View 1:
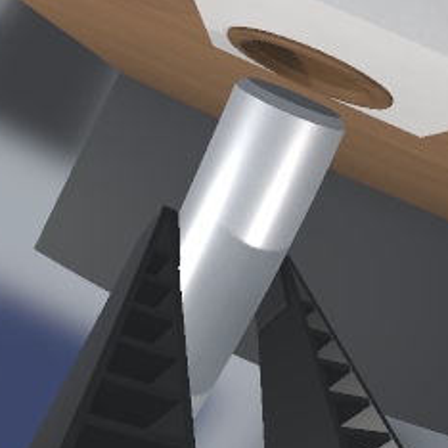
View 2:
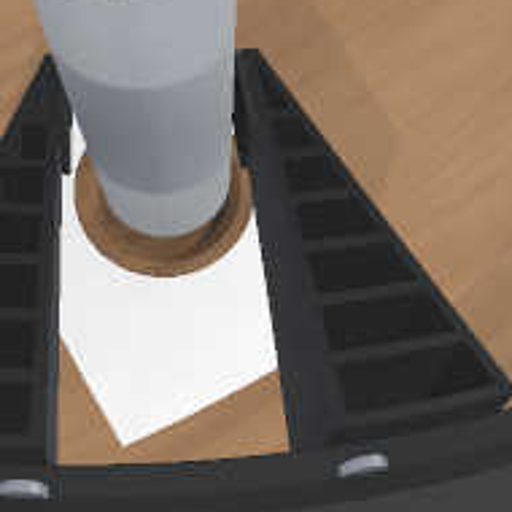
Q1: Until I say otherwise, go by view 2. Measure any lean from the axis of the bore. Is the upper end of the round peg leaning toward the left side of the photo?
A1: Yes
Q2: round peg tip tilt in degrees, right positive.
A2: 7
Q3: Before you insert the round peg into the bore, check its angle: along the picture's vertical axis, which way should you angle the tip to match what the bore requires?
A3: Up
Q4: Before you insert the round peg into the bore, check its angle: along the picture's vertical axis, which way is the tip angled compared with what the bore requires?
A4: Down
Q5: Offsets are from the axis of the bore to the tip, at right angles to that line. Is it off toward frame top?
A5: Yes
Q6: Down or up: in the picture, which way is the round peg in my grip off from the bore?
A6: up
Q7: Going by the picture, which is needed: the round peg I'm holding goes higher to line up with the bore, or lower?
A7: lower
